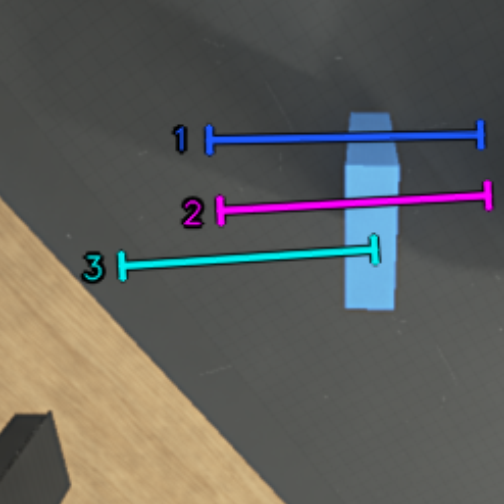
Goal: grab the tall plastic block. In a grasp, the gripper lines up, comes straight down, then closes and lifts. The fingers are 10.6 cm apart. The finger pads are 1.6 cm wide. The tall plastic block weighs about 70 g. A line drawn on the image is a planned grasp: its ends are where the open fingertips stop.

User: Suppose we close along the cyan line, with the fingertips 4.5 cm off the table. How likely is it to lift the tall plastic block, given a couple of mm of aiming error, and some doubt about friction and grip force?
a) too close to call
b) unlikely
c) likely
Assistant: b
